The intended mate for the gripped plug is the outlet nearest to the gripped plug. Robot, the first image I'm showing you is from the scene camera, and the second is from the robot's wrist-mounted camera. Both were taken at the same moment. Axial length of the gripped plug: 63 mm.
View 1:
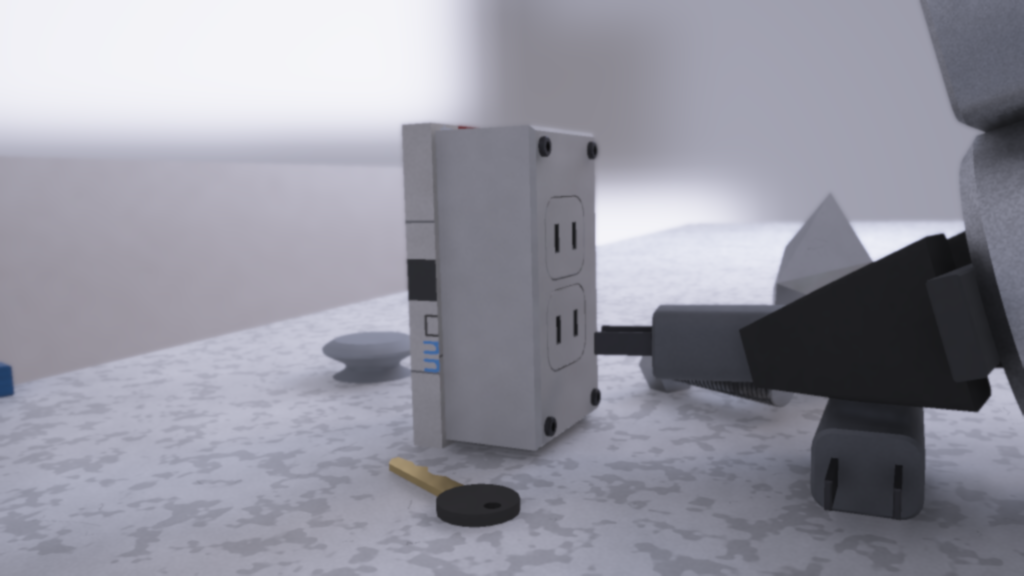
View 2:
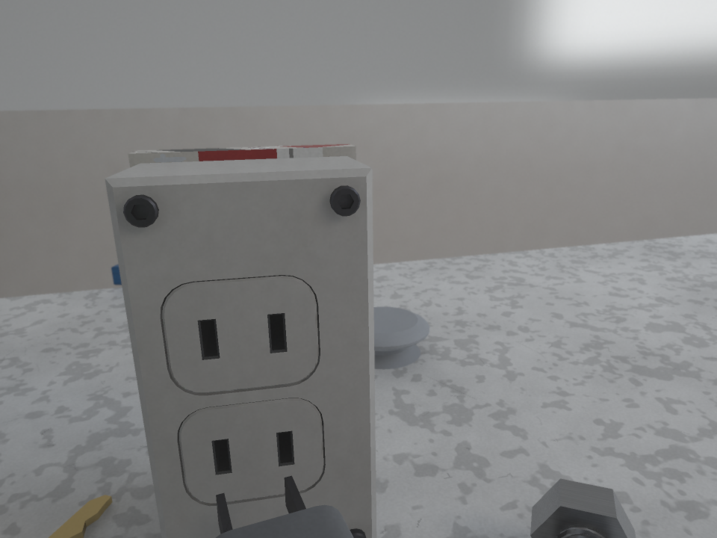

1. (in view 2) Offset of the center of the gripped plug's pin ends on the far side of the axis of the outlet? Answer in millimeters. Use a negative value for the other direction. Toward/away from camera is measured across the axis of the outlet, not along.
3.3
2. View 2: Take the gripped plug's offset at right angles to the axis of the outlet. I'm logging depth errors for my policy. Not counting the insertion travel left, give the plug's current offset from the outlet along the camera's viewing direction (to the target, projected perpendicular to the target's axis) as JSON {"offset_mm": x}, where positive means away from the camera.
{"offset_mm": 3.3}
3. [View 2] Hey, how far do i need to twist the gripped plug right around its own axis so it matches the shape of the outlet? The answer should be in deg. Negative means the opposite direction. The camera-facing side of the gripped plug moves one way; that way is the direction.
-1
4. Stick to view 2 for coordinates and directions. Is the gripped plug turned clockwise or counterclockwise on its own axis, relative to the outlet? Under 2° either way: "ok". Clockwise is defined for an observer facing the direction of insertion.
ok
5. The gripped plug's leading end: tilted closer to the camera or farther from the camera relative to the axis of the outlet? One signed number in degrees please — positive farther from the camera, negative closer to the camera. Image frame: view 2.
1
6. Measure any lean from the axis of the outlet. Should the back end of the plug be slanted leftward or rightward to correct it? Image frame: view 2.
It should be slanted leftward.
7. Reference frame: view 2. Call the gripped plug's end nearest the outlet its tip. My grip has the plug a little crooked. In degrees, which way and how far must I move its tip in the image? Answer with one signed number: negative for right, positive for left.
-11°
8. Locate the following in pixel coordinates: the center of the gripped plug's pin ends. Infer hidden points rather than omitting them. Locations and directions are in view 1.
(597, 339)
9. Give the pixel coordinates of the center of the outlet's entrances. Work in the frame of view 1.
(567, 326)
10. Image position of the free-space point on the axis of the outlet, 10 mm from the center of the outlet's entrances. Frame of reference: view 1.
(600, 328)
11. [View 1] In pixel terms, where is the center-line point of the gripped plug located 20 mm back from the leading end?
(669, 340)
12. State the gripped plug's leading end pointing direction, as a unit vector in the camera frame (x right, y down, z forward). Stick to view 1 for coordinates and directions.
[-0.96, 0.00, 0.27]
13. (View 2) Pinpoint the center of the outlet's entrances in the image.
(254, 452)
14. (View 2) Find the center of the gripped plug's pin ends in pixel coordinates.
(255, 497)
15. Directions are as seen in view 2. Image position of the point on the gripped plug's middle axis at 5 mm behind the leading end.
(261, 515)
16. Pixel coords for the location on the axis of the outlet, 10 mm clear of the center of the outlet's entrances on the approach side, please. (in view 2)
(253, 485)
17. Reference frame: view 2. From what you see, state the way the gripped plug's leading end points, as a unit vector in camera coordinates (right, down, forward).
[-0.38, -0.25, 0.89]
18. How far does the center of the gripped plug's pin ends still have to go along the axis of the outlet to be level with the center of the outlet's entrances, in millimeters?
9.3 mm
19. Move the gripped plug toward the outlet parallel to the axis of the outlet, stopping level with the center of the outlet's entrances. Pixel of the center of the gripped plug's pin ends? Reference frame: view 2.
(255, 466)
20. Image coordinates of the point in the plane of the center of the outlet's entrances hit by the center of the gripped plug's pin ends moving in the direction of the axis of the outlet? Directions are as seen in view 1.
(567, 337)
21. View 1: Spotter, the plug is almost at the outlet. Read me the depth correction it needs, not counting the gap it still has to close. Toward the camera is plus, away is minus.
+0.6 mm
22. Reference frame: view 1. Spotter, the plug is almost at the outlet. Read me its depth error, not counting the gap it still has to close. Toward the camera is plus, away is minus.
-0.6 mm
